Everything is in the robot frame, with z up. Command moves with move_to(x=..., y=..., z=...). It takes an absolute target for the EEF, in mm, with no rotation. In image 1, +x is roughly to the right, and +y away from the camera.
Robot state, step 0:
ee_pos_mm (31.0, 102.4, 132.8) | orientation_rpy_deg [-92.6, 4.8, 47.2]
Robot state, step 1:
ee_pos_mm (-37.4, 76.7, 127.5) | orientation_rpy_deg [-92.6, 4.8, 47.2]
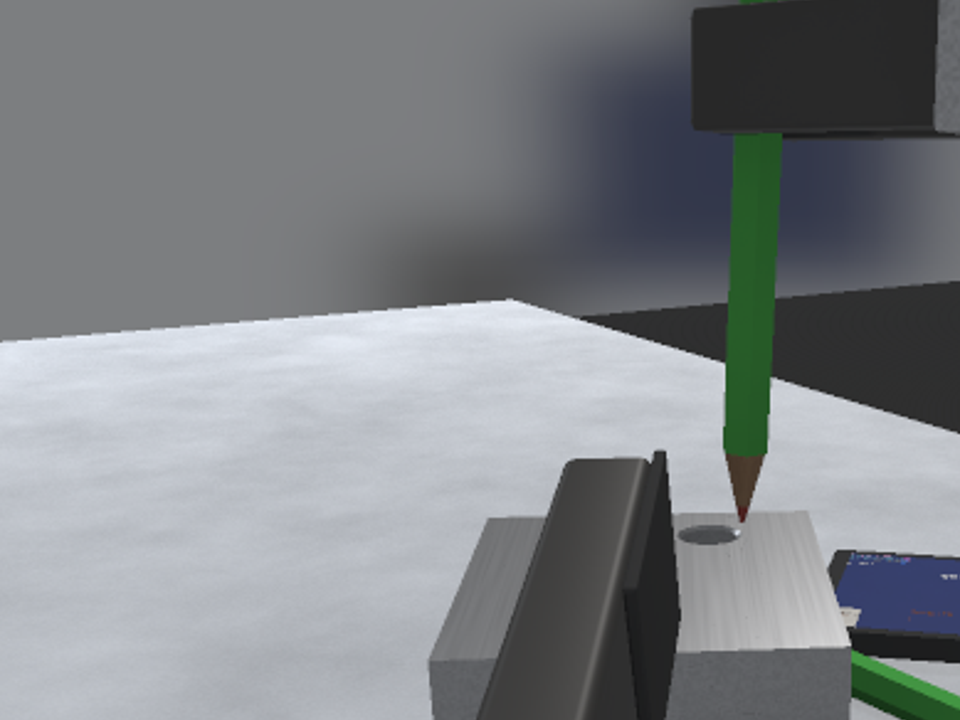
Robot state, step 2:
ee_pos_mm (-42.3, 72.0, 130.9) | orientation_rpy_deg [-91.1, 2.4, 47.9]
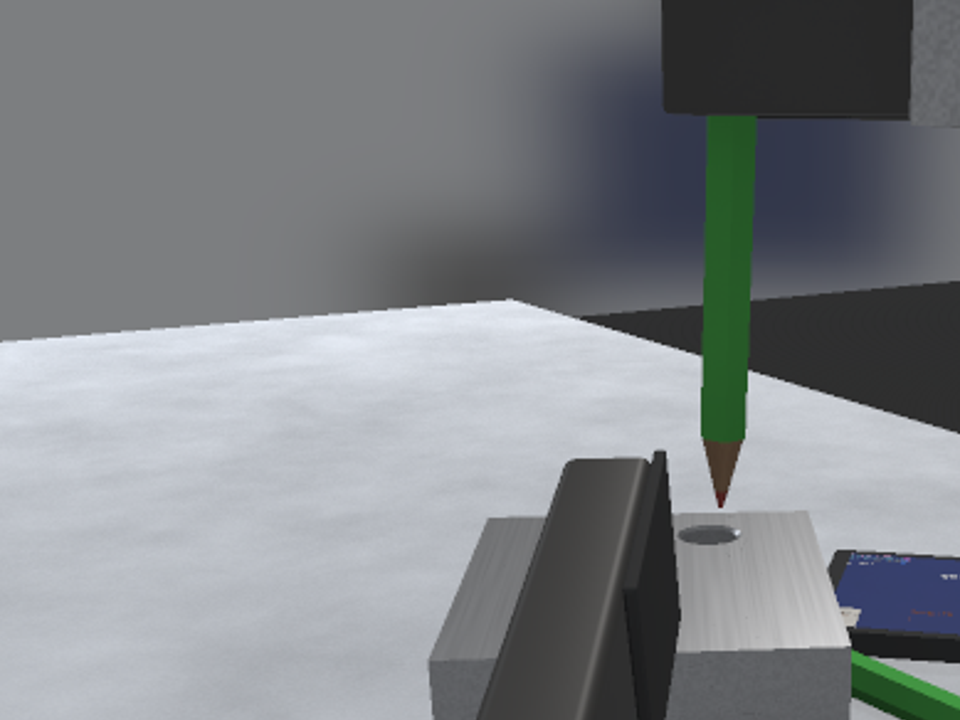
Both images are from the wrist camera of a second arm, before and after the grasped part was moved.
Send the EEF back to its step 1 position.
move_to(x=-37.4, y=76.7, z=127.5)
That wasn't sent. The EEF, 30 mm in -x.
move_to(x=-72.3, y=72.0, z=130.9)
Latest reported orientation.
[-91.1, 2.4, 47.9]
